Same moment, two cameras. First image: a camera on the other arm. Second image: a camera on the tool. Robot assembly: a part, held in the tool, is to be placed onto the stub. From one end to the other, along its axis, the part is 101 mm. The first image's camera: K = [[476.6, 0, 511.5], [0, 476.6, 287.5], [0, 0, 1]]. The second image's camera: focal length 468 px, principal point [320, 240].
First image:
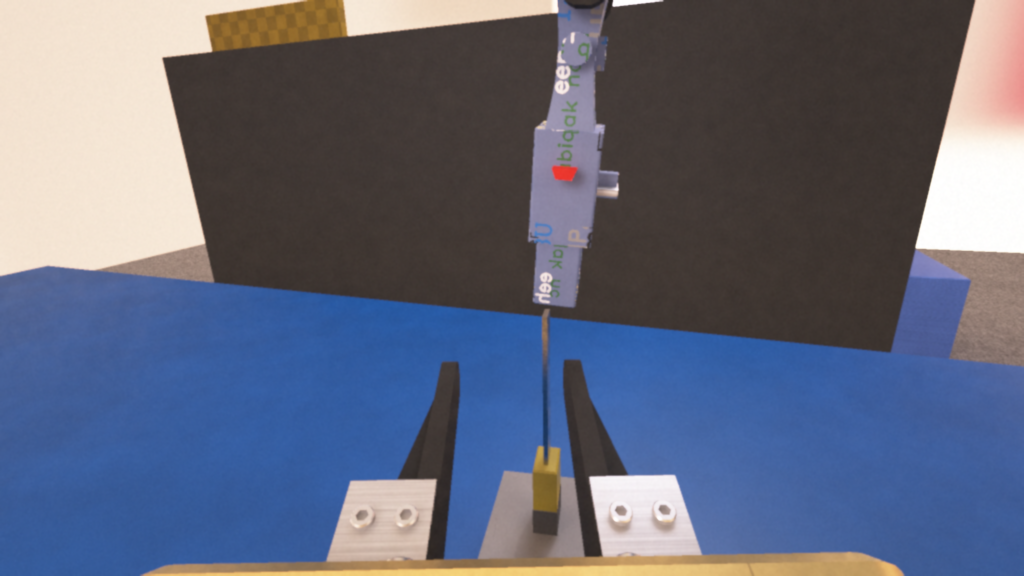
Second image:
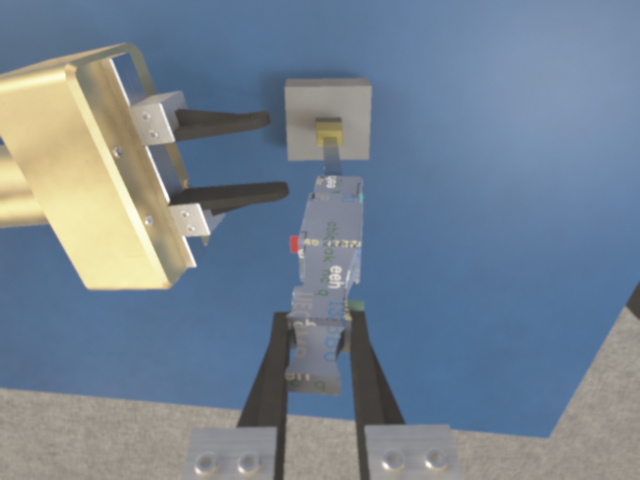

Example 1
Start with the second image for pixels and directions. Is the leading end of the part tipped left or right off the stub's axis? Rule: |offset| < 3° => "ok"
Right

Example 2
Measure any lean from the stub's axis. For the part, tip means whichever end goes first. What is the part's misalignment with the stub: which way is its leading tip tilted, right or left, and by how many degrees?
Right, 7.0 degrees

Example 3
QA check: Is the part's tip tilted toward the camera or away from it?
The tip is tilted 4.5° toward the camera.

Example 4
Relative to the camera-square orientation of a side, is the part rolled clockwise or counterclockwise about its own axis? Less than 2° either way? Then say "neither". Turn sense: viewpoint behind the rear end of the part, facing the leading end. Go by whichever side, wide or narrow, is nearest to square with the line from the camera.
Counterclockwise

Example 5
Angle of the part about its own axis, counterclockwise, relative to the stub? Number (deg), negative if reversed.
0.0

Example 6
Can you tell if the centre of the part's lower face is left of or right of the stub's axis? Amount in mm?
2.0 mm right

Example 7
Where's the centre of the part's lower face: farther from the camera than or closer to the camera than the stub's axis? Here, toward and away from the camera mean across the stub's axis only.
Farther

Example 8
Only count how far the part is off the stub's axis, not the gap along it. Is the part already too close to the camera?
No
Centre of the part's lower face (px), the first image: [556, 292]
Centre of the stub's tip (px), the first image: [546, 313]
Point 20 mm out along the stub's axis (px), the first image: [545, 252]
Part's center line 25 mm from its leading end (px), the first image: [563, 217]
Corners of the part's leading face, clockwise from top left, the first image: [540, 278], [578, 283], [574, 308], [532, 303]
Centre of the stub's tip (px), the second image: [333, 177]
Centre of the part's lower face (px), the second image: [339, 189]
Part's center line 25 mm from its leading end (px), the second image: [335, 220]
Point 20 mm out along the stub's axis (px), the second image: [335, 195]
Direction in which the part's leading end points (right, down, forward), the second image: [0.10, -0.56, 0.82]
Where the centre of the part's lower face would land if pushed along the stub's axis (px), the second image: [338, 184]
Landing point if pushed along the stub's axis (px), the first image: [556, 310]
